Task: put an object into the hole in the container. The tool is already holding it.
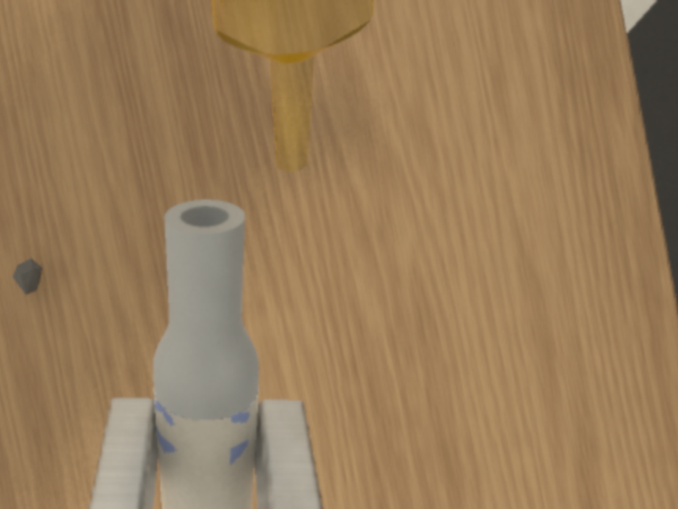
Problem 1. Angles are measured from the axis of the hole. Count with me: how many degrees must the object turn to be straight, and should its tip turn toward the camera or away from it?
12 degrees, toward the camera.

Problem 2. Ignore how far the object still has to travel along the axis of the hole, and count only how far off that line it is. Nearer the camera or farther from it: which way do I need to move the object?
Nearer the camera.

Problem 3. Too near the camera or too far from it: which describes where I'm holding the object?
Too far from it.

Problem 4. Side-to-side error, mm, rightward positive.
8.5 mm

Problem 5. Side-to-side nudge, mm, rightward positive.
-8.5 mm

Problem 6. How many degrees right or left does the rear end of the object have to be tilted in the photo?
5° right.
